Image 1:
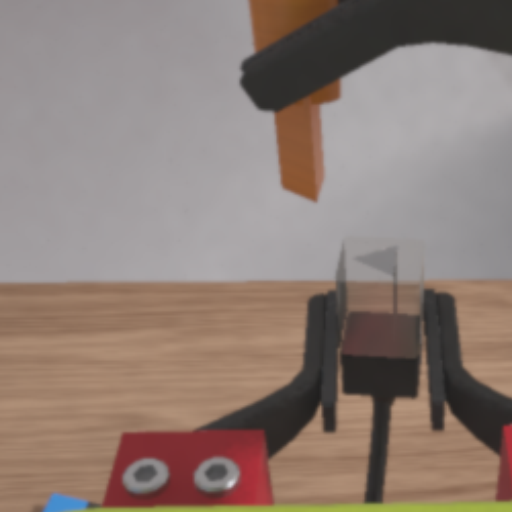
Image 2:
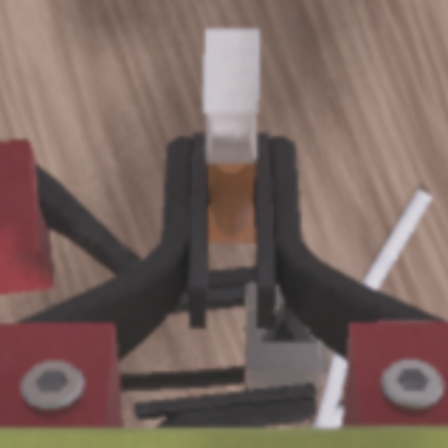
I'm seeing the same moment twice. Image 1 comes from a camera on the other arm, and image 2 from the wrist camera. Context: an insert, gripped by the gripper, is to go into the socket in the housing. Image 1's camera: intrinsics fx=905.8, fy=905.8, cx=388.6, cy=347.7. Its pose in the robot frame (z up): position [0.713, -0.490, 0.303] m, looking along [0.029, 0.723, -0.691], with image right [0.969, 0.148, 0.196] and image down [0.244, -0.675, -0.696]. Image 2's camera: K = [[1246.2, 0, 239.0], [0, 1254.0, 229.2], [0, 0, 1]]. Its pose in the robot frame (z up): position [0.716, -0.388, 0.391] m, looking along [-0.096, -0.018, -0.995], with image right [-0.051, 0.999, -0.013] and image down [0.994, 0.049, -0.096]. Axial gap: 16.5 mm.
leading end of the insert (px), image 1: (307, 190)
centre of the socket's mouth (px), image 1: (381, 259)
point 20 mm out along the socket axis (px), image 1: (378, 138)
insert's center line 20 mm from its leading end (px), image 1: (296, 41)
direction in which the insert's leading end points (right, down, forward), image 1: [0.01, 0.74, 0.67]
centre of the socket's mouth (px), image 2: (287, 326)
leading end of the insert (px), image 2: (231, 230)
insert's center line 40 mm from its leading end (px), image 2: (231, 105)
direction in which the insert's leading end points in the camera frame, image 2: [-0.01, 0.30, 0.95]
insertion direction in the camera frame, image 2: [-0.01, 0.30, 0.95]
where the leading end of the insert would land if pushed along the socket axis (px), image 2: (231, 266)
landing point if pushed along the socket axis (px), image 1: (315, 288)
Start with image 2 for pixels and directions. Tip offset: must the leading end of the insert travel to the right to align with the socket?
yes
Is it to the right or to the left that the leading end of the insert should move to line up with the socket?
right
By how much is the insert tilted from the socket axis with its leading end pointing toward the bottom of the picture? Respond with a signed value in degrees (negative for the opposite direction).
0.0
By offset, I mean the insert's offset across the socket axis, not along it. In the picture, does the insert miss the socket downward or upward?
It misses upward in the picture.
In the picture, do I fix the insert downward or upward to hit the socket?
Fix it downward in the picture.
